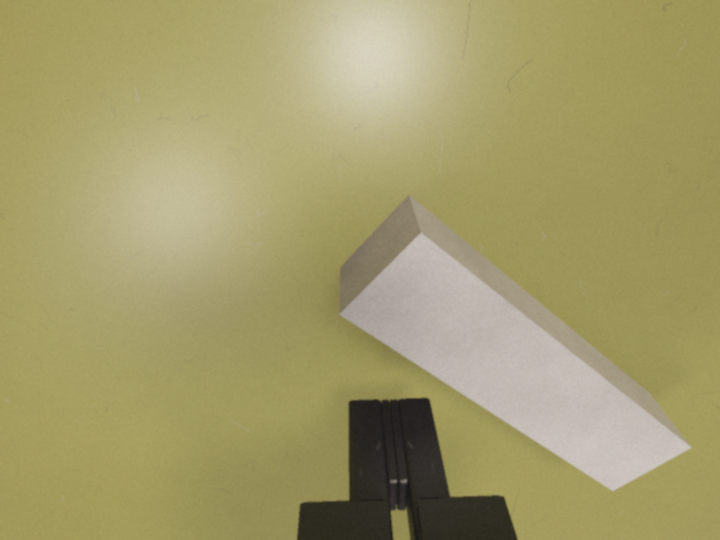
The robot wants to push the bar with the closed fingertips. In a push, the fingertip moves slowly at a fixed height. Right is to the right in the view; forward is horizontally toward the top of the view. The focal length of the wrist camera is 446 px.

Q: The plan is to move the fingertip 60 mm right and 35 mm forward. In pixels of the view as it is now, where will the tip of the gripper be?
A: (616, 319)

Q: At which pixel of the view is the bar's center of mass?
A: (523, 361)

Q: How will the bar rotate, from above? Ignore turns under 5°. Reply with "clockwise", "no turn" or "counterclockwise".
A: clockwise

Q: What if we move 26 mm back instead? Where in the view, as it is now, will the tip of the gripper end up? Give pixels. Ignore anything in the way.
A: (386, 466)

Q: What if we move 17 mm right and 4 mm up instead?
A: (445, 422)

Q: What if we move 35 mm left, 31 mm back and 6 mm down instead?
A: (286, 463)
